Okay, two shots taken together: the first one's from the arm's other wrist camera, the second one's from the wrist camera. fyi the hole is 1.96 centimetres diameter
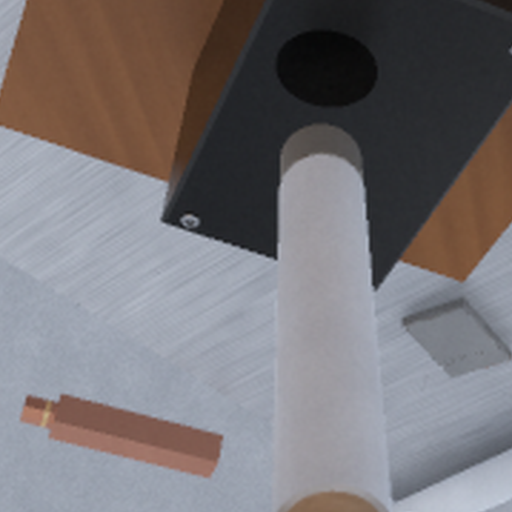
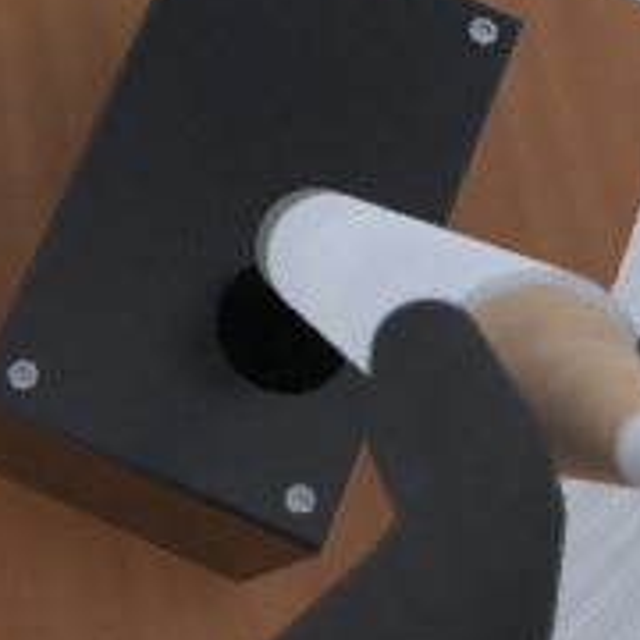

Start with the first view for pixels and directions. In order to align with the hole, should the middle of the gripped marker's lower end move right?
no
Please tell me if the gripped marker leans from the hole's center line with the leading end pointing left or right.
left
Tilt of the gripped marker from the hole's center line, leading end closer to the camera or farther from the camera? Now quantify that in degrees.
farther, 21°
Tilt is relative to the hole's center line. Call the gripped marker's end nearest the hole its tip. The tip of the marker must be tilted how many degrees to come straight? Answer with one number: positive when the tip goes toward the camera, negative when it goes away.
+21°
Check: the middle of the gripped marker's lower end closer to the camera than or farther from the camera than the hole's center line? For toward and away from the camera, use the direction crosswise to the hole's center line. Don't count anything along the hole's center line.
farther
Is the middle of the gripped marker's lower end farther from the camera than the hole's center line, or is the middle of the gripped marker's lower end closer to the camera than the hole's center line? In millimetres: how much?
farther, 6 mm
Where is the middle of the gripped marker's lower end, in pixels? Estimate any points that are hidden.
[320, 159]
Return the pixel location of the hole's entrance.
[326, 69]
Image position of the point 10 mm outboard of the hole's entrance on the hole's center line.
[321, 106]
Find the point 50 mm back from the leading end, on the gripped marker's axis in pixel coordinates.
[325, 297]
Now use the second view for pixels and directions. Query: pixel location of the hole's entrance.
[285, 325]
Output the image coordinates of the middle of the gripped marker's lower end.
[313, 246]
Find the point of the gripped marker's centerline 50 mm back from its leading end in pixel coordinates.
[384, 288]
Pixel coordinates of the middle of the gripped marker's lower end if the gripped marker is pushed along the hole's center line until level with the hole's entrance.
[281, 279]
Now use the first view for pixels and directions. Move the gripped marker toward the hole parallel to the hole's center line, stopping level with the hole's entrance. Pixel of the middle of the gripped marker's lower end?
[329, 95]
